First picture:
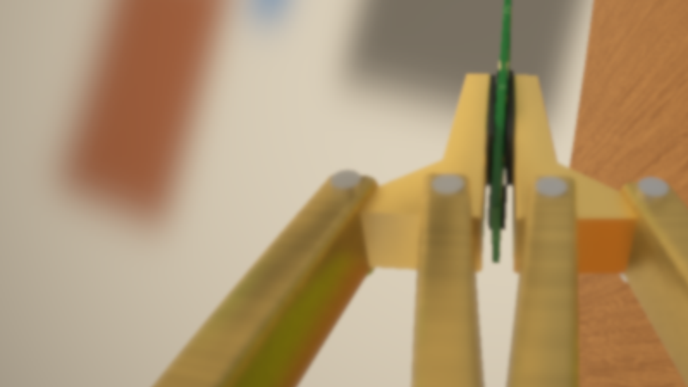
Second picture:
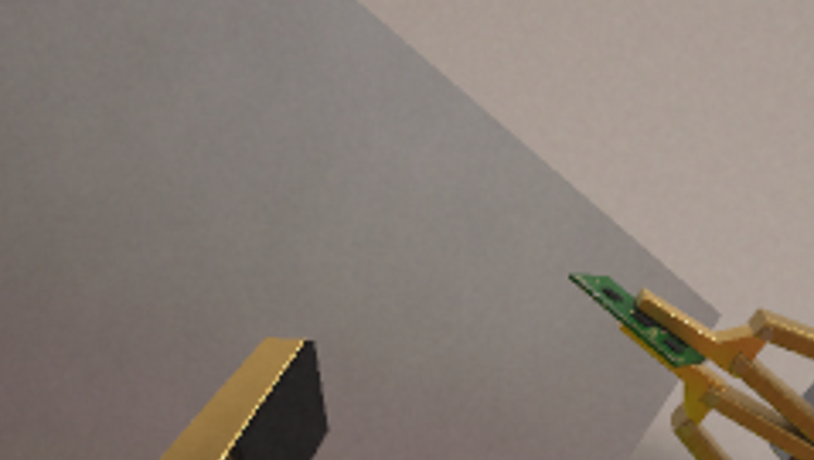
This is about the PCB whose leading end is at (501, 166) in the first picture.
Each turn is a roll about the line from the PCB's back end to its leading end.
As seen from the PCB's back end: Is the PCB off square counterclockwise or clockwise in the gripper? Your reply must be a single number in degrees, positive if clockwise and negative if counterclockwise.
2

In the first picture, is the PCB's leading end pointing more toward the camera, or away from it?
away

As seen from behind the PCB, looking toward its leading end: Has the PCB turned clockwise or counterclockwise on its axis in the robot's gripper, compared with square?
clockwise
